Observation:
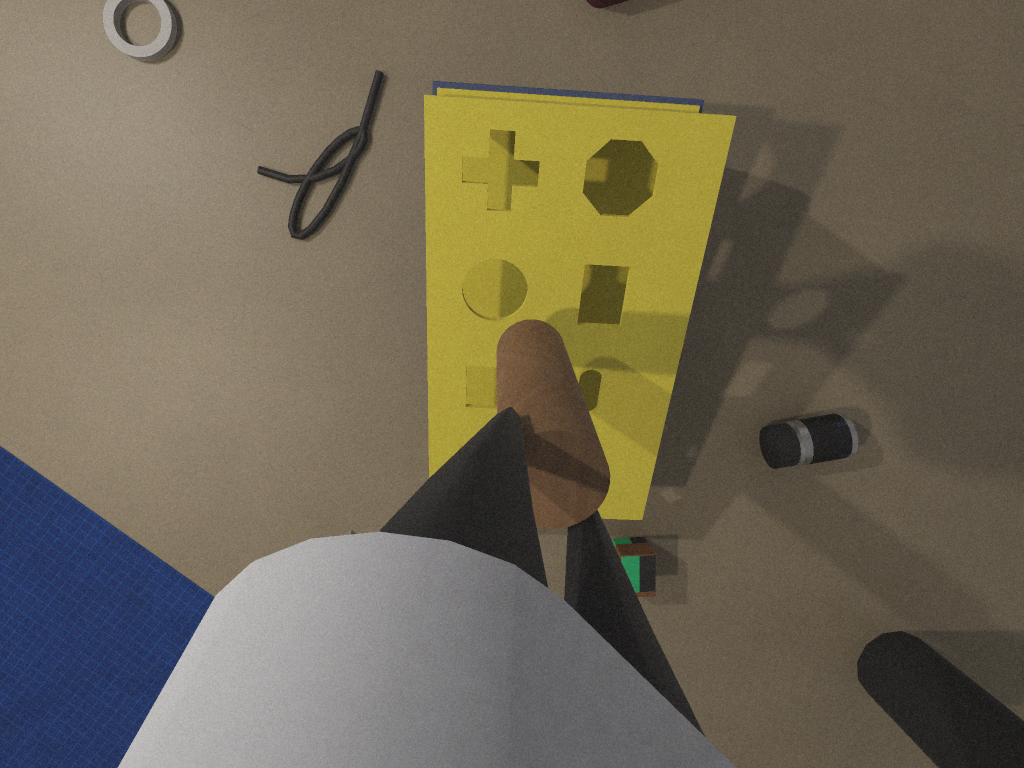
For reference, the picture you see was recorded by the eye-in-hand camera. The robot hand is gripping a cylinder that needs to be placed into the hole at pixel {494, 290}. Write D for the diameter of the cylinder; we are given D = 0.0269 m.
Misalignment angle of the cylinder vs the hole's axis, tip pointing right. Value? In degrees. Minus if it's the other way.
-1
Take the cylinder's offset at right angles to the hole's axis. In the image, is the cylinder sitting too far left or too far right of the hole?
Right
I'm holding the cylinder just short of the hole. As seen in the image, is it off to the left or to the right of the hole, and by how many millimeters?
To the right, 13.8 mm
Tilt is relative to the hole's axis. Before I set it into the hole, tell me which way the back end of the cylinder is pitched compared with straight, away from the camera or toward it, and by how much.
Toward the camera by 8°
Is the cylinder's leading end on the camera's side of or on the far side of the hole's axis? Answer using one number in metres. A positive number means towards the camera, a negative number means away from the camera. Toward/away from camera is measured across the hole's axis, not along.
-0.0168
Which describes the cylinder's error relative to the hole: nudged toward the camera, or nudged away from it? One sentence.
It's nudged away from the camera.
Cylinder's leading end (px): [530, 352]
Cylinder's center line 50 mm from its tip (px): [539, 403]
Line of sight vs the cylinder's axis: 19 deg
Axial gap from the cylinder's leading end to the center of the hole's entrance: 0.0242 m
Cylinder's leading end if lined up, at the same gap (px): [493, 313]
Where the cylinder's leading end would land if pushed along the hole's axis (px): [528, 326]
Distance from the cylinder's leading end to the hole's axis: 0.0218 m
